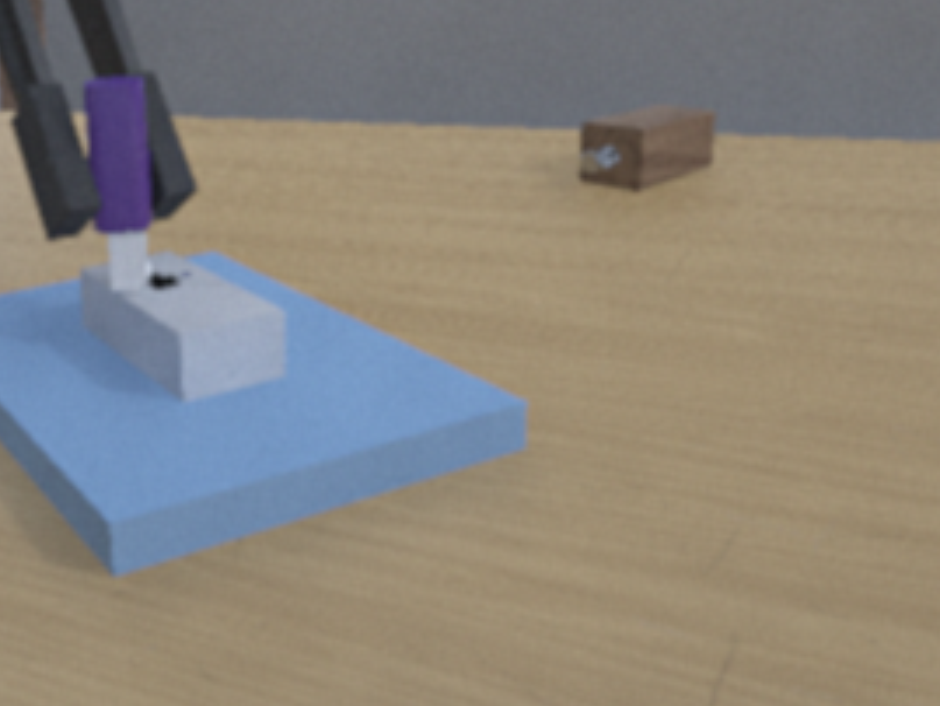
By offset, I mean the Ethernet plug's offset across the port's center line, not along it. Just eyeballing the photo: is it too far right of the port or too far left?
It's too far left.

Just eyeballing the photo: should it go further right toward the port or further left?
It should go further right.
